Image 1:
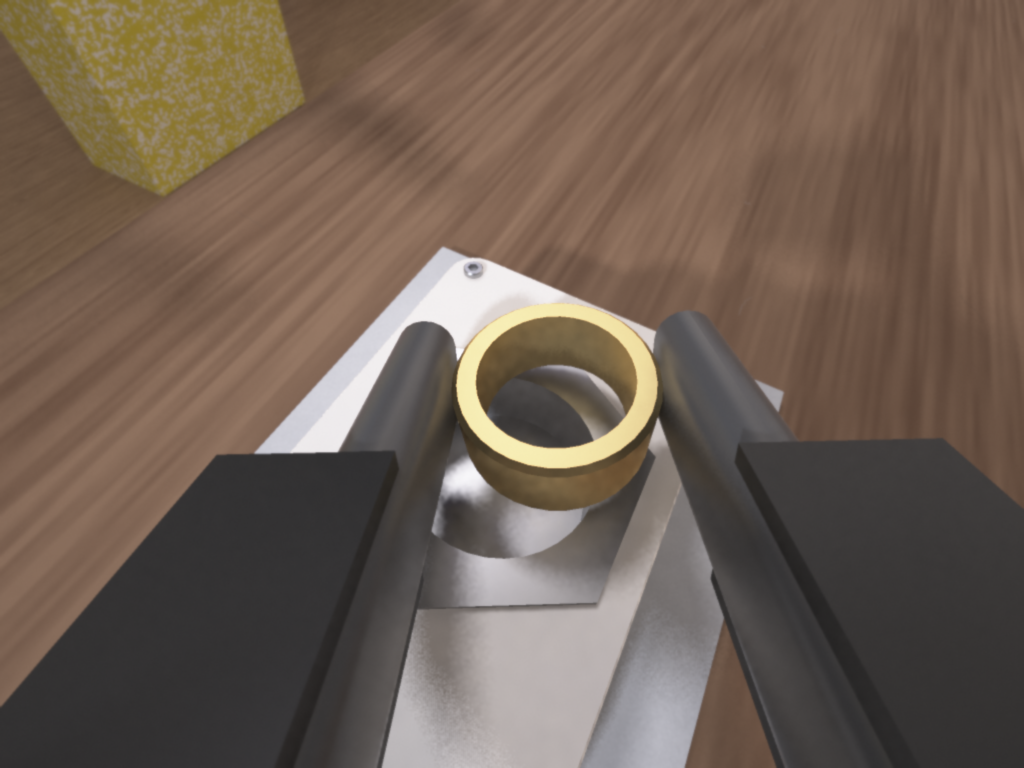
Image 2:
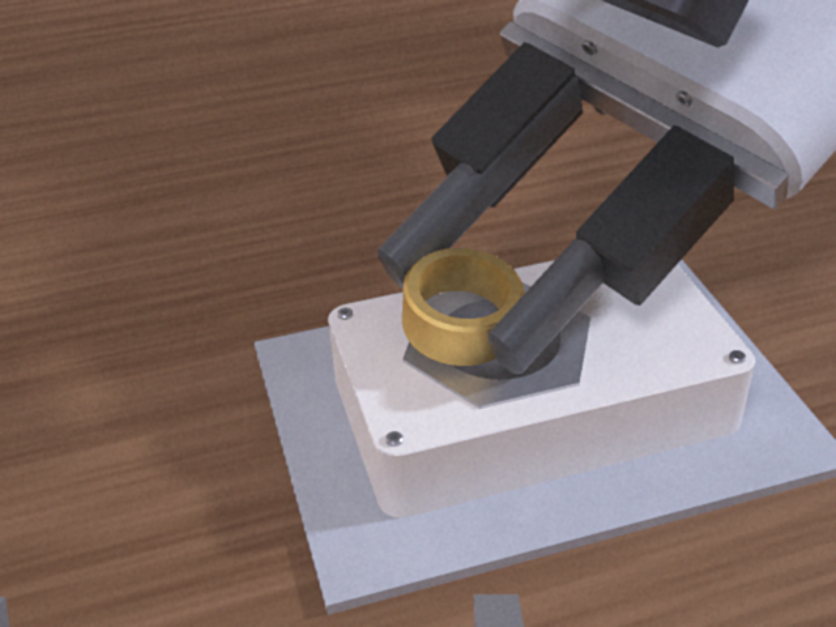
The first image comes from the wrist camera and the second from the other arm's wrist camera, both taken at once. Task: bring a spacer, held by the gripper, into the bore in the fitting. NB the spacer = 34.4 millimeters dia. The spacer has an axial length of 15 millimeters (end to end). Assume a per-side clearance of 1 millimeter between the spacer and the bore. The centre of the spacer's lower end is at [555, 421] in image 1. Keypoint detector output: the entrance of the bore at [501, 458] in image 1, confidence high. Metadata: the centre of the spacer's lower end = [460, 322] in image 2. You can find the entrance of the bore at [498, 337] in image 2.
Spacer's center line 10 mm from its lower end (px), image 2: [463, 297]
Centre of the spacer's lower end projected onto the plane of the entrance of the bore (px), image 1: [552, 431]
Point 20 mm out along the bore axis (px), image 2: [499, 283]
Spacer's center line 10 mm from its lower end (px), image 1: [555, 392]
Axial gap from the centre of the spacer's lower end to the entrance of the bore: 3.9 mm
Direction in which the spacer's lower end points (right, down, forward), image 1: [0.07, 0.56, 0.82]
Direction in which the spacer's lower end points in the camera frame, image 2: [-0.05, 0.70, 0.71]

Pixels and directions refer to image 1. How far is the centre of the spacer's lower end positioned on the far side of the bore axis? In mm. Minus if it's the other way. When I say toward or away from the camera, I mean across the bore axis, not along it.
7.6

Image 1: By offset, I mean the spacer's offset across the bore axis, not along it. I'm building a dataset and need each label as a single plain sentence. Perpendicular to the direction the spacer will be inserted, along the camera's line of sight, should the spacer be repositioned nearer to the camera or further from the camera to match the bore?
It should be repositioned nearer to the camera.

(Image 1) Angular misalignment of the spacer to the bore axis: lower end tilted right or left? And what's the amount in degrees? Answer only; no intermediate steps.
Right, 8°

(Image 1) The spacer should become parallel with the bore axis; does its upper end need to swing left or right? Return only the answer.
Right
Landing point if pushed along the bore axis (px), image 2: [460, 332]
